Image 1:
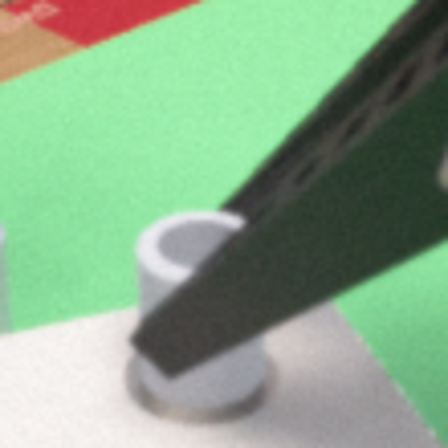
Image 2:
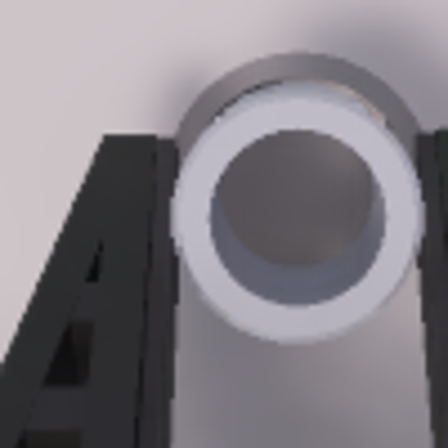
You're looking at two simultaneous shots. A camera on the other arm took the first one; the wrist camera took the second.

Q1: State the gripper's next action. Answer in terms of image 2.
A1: It's lined up and straight, so slide it straight in.
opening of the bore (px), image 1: (201, 375)
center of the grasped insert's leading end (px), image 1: (201, 368)
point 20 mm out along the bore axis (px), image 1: (200, 254)
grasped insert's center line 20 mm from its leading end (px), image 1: (201, 246)
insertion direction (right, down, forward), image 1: [0.01, 0.85, 0.53]
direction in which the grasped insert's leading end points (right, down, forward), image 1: [0.01, 0.85, 0.53]
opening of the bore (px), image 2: (299, 187)
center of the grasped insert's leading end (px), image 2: (297, 191)
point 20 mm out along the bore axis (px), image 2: (299, 212)
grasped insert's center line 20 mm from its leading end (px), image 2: (297, 217)
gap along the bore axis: 1.3 mm
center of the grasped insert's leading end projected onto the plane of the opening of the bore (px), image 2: (297, 189)
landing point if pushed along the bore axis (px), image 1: (202, 376)
